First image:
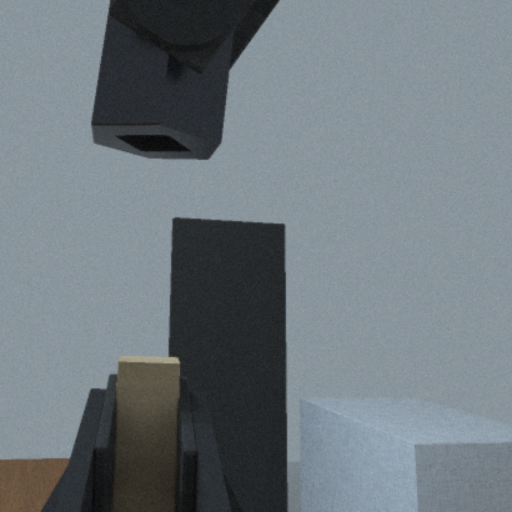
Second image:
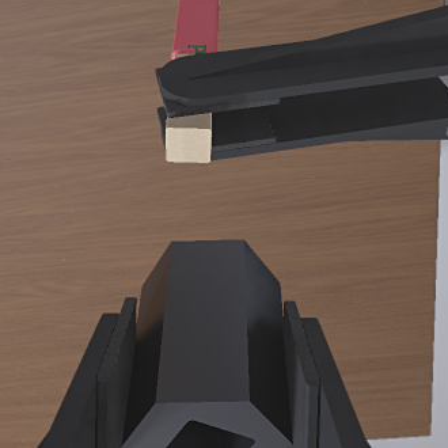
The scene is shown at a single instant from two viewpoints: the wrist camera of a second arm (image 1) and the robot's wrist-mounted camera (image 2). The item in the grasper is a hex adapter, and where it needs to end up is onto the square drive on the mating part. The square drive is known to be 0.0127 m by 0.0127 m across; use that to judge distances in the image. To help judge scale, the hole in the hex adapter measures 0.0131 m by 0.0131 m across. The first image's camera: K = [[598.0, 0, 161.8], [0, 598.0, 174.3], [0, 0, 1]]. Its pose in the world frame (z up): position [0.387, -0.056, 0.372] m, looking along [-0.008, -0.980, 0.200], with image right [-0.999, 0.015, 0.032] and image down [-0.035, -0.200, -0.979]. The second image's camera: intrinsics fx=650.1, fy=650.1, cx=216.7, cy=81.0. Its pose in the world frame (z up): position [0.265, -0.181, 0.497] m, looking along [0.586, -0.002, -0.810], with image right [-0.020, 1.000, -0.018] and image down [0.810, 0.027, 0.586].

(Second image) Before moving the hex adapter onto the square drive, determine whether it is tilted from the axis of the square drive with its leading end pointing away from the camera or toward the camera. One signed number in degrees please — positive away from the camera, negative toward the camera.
5.2
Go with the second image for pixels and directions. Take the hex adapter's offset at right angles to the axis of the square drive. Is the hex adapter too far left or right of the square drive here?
right
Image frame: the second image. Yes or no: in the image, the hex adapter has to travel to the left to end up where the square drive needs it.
Yes
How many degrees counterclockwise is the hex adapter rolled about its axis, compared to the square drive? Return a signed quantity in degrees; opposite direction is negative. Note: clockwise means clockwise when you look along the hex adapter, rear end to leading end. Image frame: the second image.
-26.1
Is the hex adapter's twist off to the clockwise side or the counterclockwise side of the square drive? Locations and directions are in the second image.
clockwise
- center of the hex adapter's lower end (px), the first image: x=153, y=143
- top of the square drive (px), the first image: x=149, y=359
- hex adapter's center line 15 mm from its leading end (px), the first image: x=162, y=78
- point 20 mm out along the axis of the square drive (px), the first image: x=152, y=265
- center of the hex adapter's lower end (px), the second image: x=210, y=283
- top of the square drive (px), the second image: x=188, y=145
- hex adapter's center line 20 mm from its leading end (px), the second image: x=209, y=361
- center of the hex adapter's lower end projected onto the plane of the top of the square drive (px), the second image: x=215, y=148
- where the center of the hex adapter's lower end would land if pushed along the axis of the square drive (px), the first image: x=145, y=363
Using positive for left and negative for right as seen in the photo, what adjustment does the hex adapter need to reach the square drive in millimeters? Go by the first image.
-0.8 mm
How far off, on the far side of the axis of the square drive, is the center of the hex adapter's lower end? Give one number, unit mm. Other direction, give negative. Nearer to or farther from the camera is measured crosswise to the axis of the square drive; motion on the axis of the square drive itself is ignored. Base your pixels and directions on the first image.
-7.6
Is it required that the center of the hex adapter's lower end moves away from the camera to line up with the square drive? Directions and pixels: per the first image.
yes
